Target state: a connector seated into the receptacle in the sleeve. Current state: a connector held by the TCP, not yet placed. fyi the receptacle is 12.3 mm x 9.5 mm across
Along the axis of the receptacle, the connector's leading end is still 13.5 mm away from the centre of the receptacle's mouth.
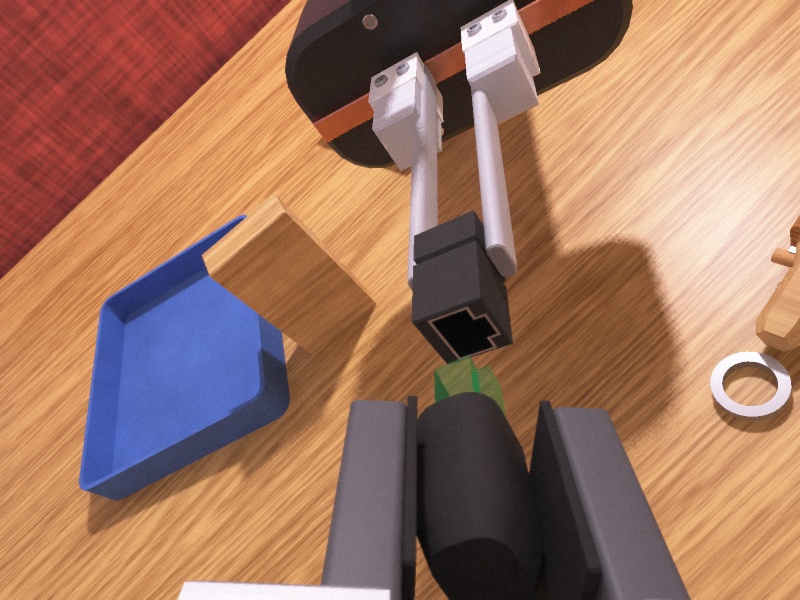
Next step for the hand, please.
Tilt the connector's back end 21° away from the viewer, pivoting on its leading end. Move the connector 1.6 mm away from the viewer. Then slide it straight in.
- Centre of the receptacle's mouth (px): (463, 334)
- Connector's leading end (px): (466, 386)
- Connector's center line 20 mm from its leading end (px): (472, 462)
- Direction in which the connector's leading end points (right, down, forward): [0.05, -0.44, 0.90]
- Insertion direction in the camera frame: [0.04, -0.73, 0.68]
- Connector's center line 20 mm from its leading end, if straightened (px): (471, 493)
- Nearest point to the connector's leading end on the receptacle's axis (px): (465, 392)
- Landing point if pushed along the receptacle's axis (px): (463, 329)
